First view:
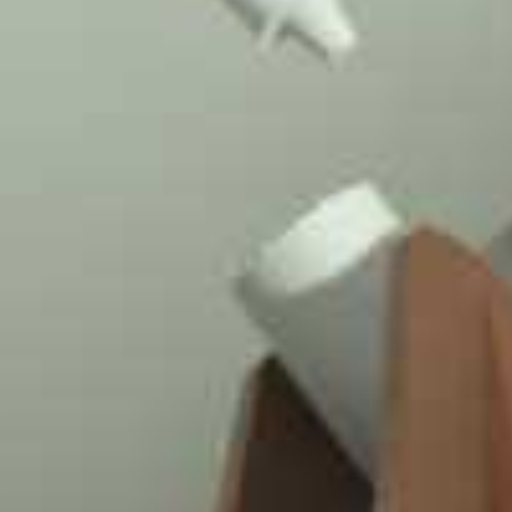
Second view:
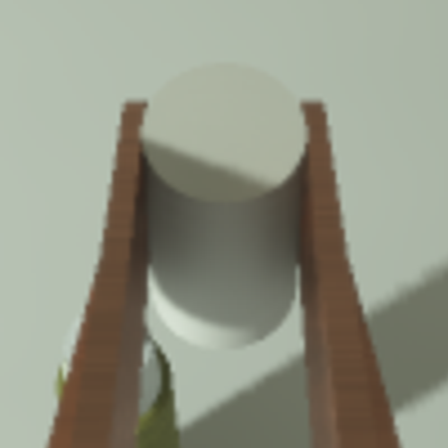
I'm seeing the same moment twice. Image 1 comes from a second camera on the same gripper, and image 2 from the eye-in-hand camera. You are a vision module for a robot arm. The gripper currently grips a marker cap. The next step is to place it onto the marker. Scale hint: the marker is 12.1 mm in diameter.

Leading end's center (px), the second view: (223, 282)
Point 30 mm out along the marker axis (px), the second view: (79, 182)
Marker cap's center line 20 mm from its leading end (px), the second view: (223, 189)
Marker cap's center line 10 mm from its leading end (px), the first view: (361, 319)
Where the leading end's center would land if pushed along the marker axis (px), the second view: (227, 327)
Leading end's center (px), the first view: (299, 236)
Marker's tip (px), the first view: (343, 53)
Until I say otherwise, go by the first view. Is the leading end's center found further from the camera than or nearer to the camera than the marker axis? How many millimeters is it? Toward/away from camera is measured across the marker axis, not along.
3.5 mm further
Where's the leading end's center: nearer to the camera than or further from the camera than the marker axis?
Further
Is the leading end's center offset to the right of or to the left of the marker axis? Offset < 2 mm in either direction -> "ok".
Left
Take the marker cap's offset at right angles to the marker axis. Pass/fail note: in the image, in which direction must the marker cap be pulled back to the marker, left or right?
Right
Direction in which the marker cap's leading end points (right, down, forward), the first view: [-0.61, -0.75, 0.26]
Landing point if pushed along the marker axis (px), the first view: (233, 155)
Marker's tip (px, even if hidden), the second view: (103, 320)
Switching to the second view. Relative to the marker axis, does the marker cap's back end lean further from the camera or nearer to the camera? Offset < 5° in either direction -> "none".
none
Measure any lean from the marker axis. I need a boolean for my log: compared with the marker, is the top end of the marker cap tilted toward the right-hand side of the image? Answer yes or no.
yes
